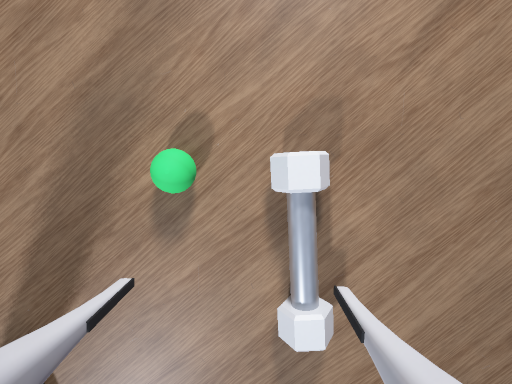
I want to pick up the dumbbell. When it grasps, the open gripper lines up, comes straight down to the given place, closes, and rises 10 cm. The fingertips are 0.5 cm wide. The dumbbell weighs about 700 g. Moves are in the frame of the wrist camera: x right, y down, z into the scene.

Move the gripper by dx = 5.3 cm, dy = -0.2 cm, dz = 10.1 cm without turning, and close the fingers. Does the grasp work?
Yes.
